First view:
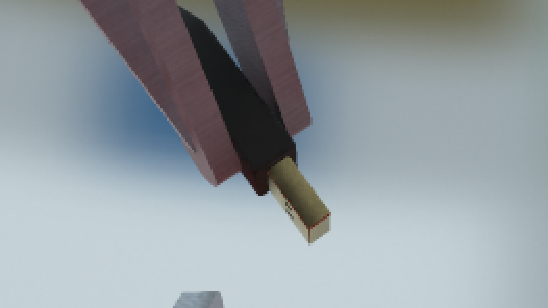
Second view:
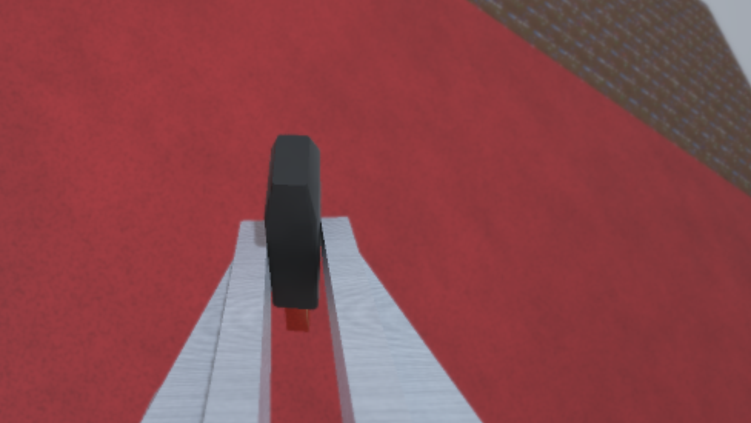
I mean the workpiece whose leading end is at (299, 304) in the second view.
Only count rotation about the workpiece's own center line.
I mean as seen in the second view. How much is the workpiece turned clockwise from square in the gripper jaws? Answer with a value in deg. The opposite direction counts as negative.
+6

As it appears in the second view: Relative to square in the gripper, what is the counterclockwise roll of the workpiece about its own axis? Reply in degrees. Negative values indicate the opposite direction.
-6

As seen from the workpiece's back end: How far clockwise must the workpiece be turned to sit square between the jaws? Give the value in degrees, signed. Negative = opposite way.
-6
